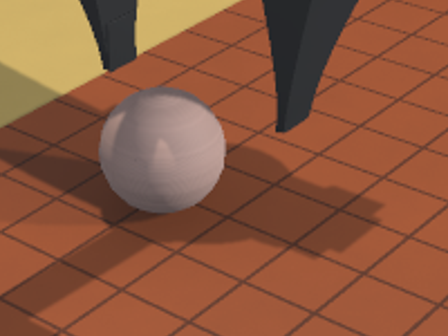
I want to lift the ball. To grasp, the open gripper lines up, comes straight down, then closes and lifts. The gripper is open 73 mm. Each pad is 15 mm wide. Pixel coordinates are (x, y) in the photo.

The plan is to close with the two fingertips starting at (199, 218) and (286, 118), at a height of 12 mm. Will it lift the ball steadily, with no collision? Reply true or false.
false
